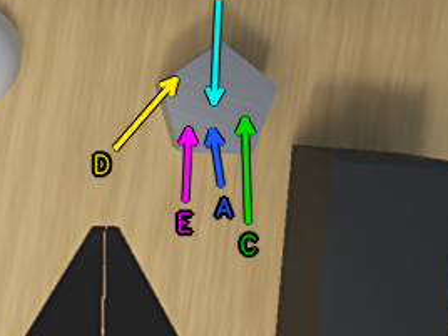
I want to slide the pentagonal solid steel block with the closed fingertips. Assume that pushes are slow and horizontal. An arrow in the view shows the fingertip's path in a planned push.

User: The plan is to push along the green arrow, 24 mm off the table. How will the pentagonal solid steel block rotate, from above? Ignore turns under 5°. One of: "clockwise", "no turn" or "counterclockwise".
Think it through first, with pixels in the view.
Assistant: The push goes from (248, 221) to (244, 119).
In the view, it goes mostly up.
The center of mass is at (211, 103).
The push's line passes right of the center of mass.
Pushing up, right of the center of mass, turns it counterclockwise.
Answer: counterclockwise
